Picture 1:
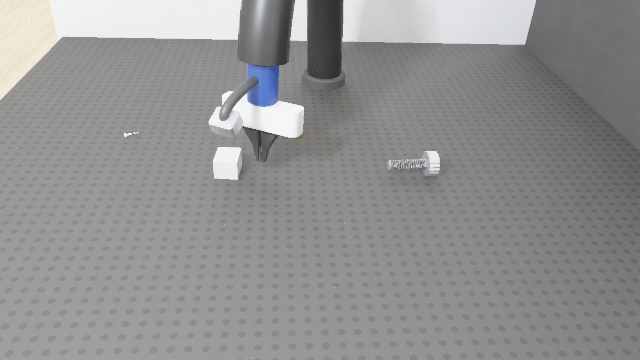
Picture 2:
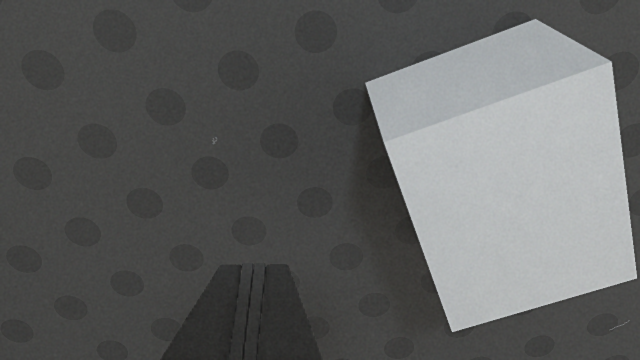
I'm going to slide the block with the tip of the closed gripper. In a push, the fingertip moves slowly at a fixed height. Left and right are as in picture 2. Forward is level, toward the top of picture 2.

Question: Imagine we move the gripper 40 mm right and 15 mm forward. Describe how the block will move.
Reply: It slides along with almost no turn.
